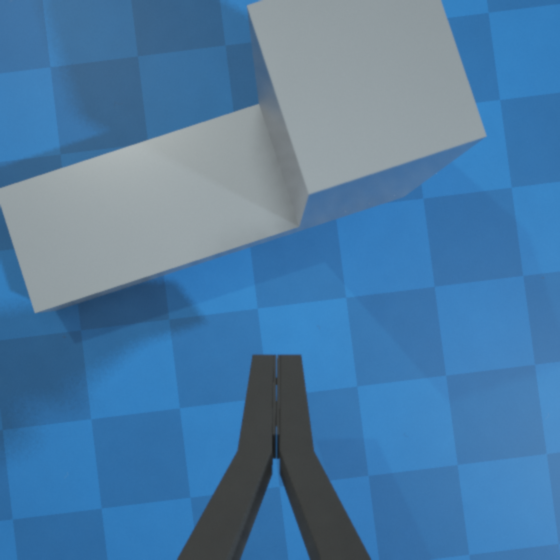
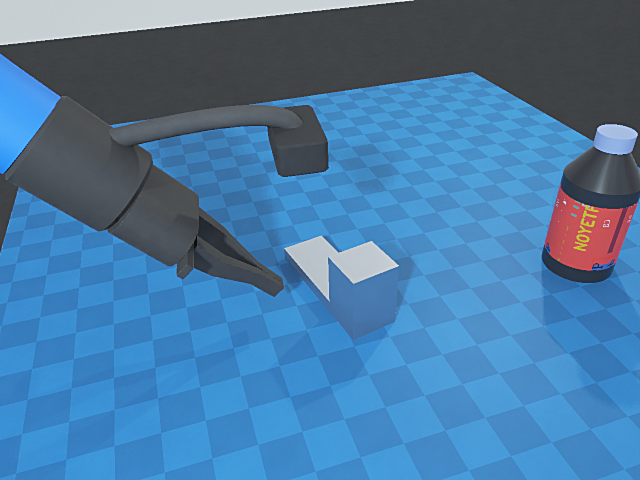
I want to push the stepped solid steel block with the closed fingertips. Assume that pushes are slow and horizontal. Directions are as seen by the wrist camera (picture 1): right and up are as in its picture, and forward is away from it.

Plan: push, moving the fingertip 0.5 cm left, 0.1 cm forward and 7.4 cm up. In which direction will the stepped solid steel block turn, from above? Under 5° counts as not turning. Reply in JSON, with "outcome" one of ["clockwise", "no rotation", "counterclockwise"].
{"outcome": "no rotation"}

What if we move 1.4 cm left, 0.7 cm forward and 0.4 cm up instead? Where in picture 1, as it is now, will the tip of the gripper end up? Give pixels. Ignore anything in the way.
(230, 350)

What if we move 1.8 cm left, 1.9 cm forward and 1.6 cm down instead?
(223, 405)

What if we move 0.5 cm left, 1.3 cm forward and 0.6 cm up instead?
(260, 340)
